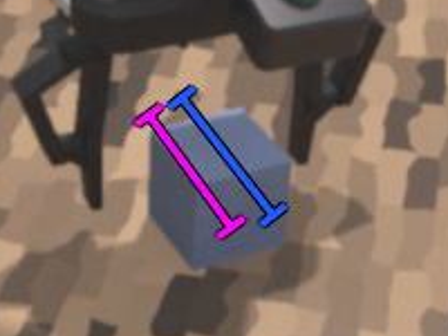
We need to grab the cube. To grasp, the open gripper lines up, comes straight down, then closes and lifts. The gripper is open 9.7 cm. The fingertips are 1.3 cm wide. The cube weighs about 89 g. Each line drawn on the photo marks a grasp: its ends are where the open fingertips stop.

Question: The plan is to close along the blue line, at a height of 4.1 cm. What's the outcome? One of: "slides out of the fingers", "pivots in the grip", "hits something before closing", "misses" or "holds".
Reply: holds
